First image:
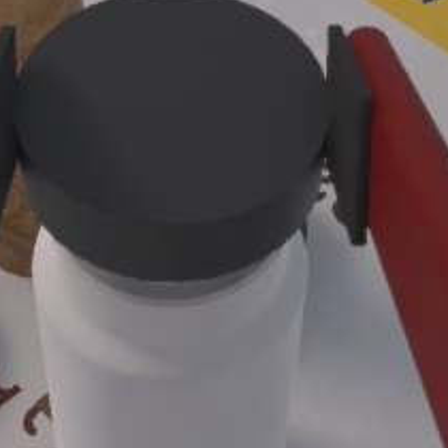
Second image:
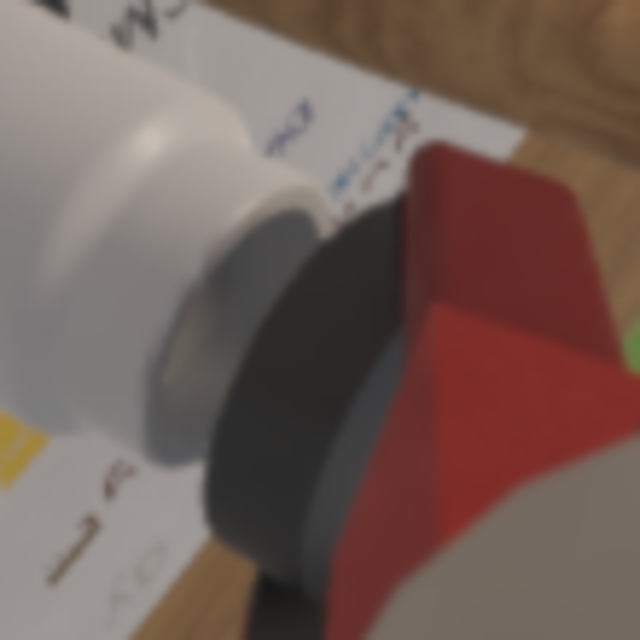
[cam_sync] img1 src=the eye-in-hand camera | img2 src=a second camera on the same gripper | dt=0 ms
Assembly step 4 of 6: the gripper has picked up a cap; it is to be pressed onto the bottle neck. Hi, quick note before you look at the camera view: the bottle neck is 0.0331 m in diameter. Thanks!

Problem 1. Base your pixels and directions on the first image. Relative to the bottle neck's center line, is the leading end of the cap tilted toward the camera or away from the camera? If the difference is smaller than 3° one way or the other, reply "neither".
neither
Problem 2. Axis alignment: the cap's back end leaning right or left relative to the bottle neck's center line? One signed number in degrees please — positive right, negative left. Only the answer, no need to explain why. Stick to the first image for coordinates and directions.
0
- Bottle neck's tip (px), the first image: (169, 198)
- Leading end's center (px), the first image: (171, 156)
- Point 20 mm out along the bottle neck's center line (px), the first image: (169, 99)
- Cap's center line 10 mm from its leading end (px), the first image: (171, 104)
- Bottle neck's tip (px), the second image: (244, 328)
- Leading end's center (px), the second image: (318, 374)
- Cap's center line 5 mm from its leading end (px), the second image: (359, 397)
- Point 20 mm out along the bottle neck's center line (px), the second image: (408, 419)
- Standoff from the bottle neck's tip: 9.6 mm
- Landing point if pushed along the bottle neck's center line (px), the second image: (241, 331)
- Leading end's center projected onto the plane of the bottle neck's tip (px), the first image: (171, 201)
